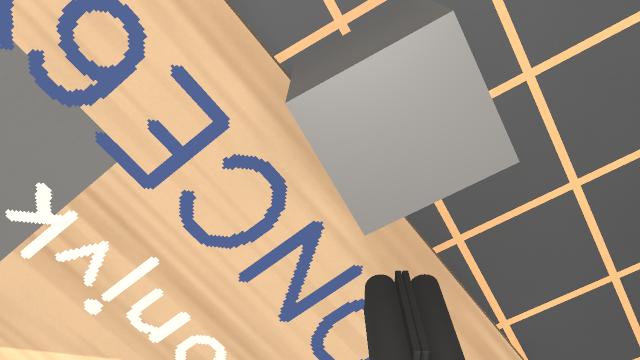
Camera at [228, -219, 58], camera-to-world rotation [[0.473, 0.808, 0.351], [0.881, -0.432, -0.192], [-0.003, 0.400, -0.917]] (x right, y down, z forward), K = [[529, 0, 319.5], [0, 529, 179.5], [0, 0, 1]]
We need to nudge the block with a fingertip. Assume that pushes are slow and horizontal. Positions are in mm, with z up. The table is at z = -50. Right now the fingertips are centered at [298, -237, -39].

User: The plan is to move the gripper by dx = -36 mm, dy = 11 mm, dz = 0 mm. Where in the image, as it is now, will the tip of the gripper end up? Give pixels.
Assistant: [372, 138]

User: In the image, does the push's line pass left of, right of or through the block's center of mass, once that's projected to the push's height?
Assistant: Left of it

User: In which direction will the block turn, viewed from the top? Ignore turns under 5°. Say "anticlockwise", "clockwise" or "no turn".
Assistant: clockwise
